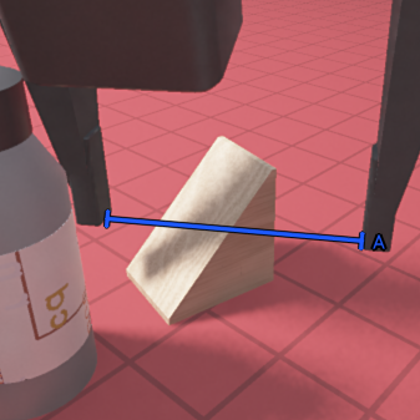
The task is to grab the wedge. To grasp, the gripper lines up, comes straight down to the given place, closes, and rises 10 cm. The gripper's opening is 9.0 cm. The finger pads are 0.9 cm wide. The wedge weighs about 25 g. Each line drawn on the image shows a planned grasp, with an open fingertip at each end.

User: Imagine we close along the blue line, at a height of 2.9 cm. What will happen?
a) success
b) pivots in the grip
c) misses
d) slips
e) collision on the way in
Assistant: d
